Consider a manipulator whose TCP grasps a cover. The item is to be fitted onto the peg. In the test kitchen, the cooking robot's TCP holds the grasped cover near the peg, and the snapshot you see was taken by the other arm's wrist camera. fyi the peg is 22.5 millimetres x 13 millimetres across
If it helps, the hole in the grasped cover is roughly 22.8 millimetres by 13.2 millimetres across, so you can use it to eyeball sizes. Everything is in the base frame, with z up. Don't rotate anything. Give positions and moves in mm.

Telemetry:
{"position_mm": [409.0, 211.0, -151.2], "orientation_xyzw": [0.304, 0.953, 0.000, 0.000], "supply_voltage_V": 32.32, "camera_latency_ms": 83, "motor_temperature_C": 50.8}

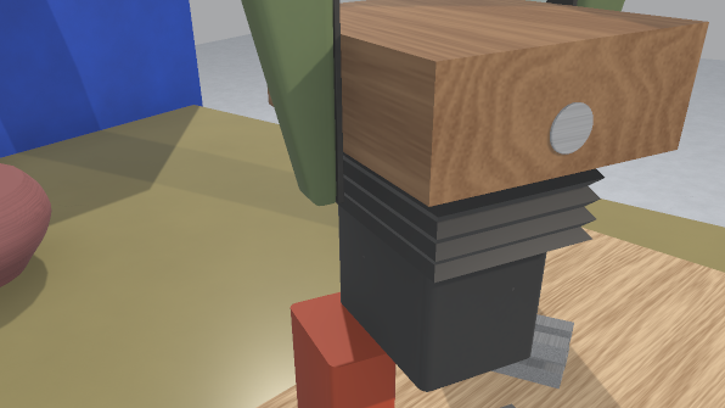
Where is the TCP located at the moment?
[409.0, 211.0, -151.2]

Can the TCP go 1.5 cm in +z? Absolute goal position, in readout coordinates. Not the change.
[409.0, 211.0, -136.2]
